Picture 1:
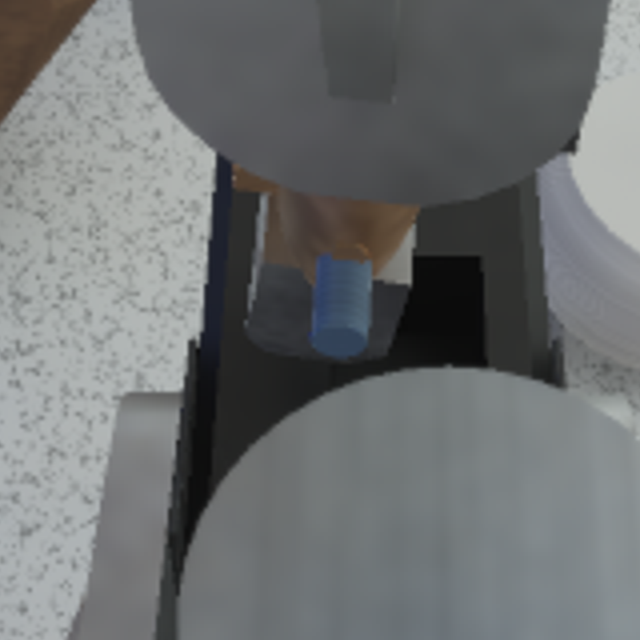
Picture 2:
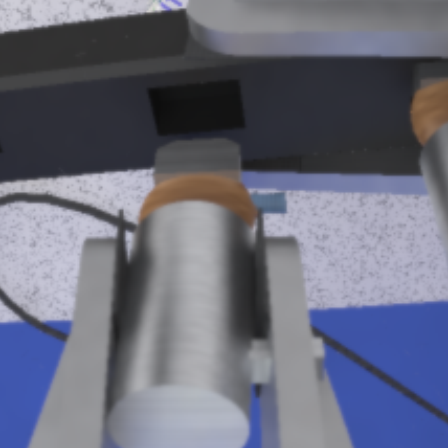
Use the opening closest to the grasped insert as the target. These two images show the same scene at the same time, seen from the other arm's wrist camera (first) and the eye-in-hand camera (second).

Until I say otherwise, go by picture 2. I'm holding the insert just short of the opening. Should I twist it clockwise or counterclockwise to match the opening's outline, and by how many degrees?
Counterclockwise, 2 degrees.

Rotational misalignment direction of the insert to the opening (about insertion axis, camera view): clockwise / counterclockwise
clockwise

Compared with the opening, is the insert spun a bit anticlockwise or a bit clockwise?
clockwise

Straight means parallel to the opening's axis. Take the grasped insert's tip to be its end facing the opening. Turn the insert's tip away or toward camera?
toward

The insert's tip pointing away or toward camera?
away

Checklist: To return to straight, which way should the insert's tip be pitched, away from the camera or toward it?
The tip should be pitched 11° toward the camera.

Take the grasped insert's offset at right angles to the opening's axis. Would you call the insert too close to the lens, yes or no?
No

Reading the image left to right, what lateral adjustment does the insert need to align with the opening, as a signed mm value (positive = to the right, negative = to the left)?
-0.9 mm

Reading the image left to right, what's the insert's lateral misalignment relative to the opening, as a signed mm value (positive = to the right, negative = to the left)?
+0.9 mm

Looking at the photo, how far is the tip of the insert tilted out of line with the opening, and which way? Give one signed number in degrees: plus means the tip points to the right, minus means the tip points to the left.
2°

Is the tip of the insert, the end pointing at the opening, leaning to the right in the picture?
Yes

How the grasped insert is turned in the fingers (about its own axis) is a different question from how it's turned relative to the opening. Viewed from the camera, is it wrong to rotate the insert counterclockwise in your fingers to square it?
Yes
